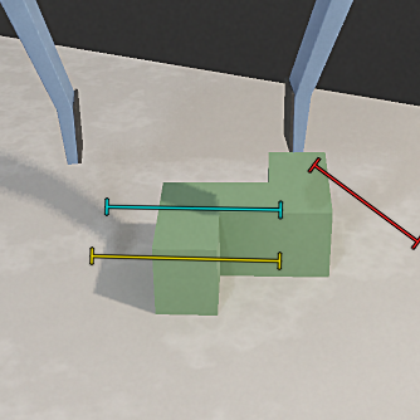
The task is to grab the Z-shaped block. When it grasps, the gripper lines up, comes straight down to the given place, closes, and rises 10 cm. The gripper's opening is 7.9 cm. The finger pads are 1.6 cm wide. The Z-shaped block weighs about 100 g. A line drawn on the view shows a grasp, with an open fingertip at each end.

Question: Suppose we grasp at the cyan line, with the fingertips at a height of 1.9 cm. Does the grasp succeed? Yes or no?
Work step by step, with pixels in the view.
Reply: Open fingertips: [106, 206] and [280, 209]
Way in: a finger hits the Z-shaped block at [281, 182].
Answer: No
